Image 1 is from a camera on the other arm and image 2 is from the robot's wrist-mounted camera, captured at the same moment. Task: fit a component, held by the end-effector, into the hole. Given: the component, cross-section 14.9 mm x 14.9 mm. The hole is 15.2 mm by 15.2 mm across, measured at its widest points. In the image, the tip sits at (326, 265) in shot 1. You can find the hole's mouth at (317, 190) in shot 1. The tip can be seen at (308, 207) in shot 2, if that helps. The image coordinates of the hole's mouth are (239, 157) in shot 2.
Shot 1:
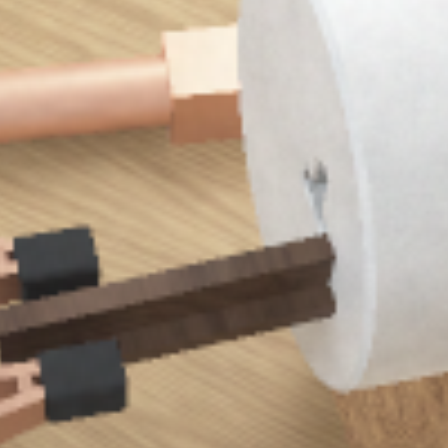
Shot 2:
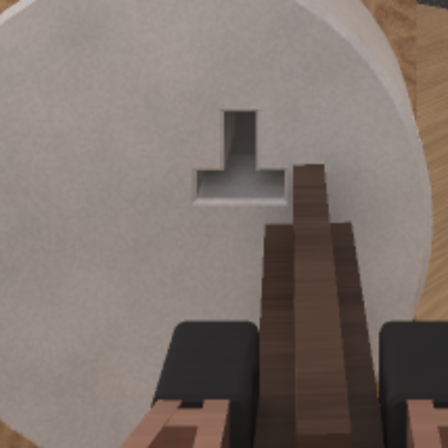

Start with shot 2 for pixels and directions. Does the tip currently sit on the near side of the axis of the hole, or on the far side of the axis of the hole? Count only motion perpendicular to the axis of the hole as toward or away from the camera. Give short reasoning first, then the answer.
Shot 2: tip at (308, 207), hole at (239, 157)
Shot 1: tip at (326, 265), hole at (317, 190)
Let g be the gap along the axis, d the offset away from shot 2's camera, and s the offset to the right in shot 2
s ≈ 12.8 mm
In shot 2 it looks 5.3 mm out along the axis: 0.38 g + 0.92 d - 0.09 s = 5.3
In shot 1 it looks 0.7 mm out along the axis: 0.97 g + 0.23 d - 0.1 s = 0.7
Solving: g = 0.4 mm, d = 6.8 mm
Final answer: far side
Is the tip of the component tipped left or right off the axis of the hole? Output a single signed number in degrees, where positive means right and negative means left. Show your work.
Tip at (308, 207)
50 mm back along its center line: (318, 402)
If it were straight, that would be at (299, 402)
The difference has a component of 18.6 px right
At about 8.57 px/mm, that's 18.6 / 8.57 = 2.2 mm
Its rear end leans asin(2.2 / 50) = 3° that way, so its tip points left
Final answer: -3
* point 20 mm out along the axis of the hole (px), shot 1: (217, 209)
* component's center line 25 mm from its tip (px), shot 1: (203, 293)
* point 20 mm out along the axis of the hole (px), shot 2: (227, 210)
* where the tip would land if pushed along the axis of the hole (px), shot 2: (308, 206)
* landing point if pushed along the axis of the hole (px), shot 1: (329, 264)
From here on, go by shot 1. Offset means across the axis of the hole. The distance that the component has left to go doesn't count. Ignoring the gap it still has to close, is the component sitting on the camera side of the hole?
No
